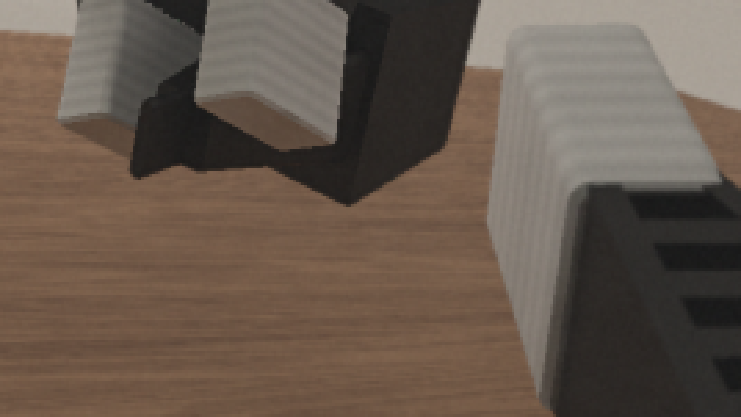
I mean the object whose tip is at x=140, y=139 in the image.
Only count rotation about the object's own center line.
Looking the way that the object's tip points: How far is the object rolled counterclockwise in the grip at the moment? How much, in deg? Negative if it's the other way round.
+28.6
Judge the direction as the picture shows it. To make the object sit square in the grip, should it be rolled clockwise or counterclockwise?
counterclockwise
